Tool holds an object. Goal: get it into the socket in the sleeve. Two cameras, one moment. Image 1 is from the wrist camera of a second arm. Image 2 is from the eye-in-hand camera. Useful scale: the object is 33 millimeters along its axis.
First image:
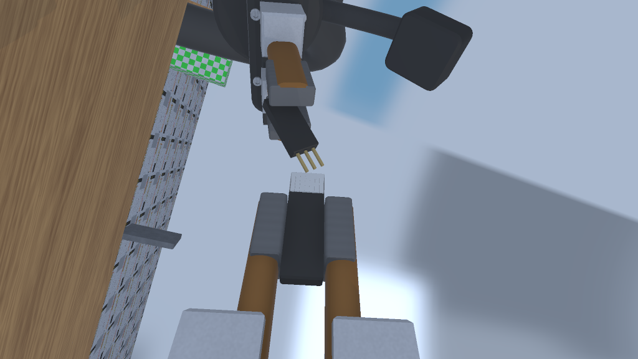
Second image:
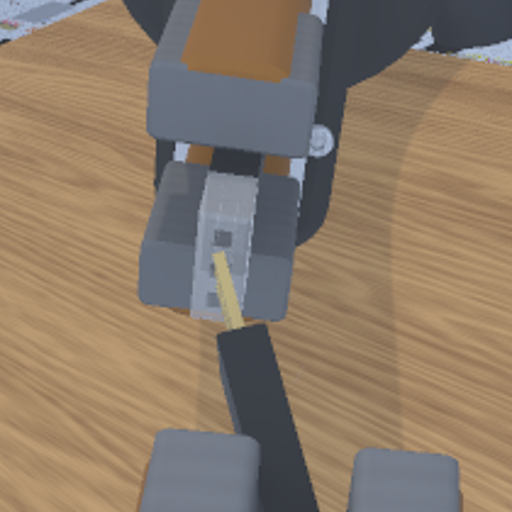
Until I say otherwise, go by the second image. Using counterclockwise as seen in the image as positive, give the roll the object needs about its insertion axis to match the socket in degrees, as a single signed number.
-10
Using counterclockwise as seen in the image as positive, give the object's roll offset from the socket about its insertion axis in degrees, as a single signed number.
10
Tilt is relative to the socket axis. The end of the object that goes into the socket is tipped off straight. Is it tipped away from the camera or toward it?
toward
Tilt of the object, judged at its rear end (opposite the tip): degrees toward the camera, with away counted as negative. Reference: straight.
-32°
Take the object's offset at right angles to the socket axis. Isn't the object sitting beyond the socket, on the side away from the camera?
No
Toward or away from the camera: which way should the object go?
Away from the camera
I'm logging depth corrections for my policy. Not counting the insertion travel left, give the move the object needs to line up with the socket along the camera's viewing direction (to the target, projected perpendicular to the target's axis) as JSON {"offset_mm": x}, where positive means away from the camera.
{"offset_mm": 2.6}
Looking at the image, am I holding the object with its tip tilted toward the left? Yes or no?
Yes
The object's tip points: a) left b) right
a
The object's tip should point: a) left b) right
b
